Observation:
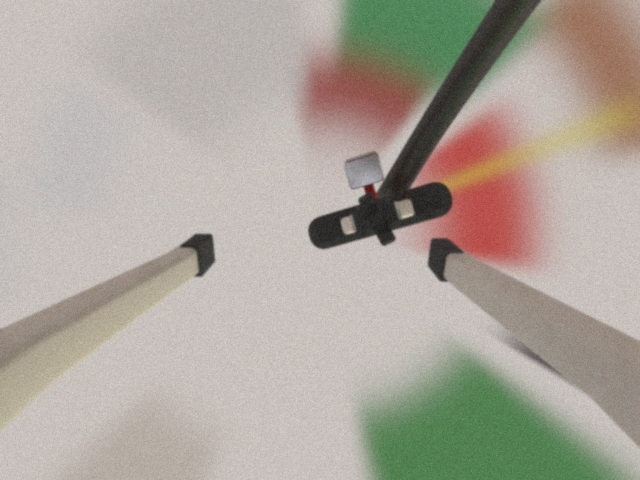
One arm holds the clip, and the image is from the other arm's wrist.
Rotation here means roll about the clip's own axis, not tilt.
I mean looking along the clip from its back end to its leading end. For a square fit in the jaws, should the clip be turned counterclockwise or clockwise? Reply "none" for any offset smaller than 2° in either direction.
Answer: counterclockwise
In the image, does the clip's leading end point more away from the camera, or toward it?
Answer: toward
